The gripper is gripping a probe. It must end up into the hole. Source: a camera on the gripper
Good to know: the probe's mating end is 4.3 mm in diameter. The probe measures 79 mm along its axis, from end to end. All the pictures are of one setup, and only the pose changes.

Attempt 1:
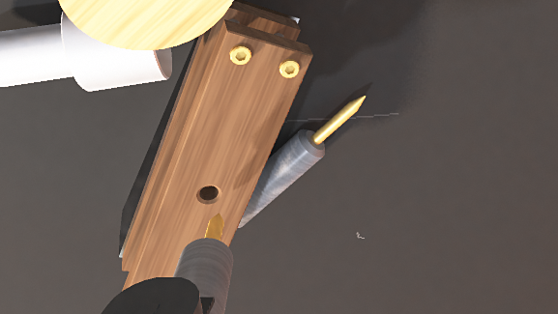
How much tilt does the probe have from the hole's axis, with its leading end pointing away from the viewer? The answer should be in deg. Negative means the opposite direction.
16

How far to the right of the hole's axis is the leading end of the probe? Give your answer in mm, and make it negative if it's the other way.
2

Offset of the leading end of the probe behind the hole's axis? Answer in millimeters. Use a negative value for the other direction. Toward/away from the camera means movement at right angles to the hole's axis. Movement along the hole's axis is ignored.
2

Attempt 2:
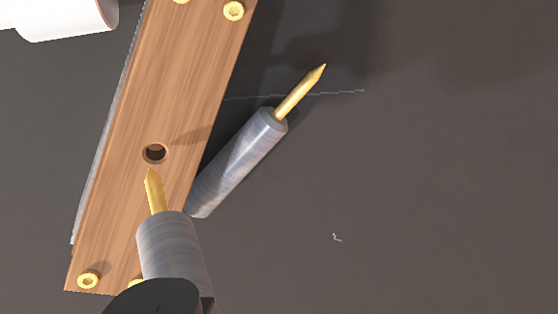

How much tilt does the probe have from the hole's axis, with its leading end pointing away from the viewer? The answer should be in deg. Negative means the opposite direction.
-7

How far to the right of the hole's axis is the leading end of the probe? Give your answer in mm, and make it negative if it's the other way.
-1

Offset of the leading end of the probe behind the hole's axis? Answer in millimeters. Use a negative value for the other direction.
0

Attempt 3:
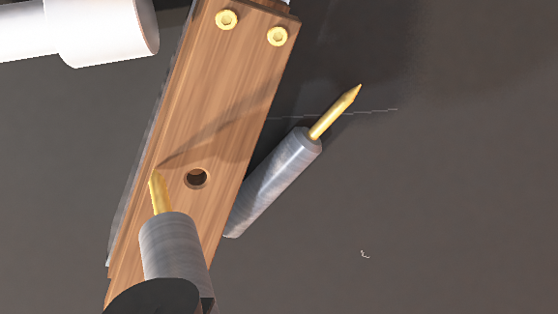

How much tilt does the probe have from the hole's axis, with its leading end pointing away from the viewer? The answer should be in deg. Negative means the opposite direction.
-7

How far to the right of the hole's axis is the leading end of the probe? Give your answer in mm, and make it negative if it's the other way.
-11

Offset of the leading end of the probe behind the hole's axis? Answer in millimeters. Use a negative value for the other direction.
-4

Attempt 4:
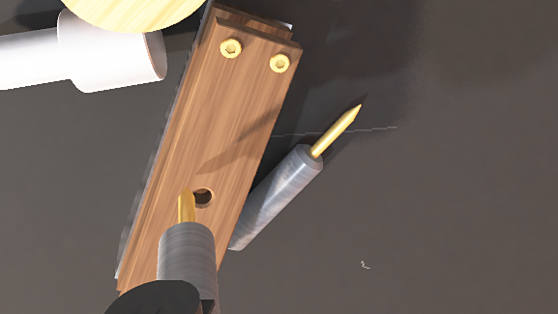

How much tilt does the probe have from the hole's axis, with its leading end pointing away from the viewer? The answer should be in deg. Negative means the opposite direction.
0

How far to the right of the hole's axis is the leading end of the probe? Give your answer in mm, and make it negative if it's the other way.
-4

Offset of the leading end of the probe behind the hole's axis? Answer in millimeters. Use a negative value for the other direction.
-7

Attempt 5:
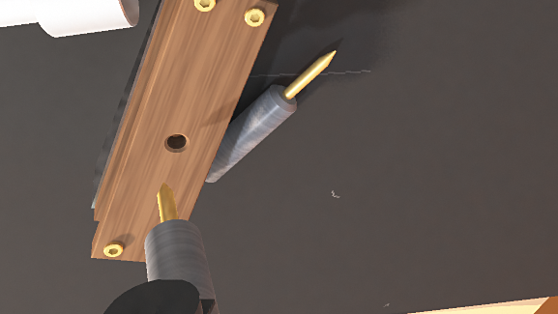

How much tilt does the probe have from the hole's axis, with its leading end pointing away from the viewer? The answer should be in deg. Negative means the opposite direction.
8

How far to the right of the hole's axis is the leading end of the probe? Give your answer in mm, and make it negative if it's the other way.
-5

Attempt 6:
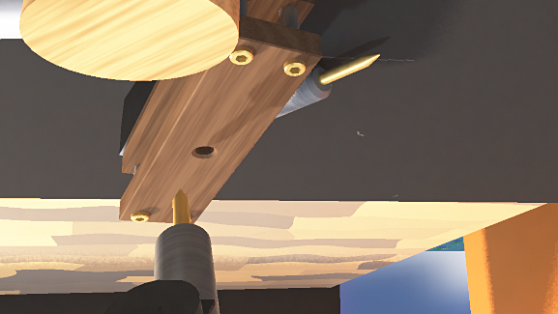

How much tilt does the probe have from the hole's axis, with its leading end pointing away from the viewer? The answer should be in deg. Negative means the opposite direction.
34

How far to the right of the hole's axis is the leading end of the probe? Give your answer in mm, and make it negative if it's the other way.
-7
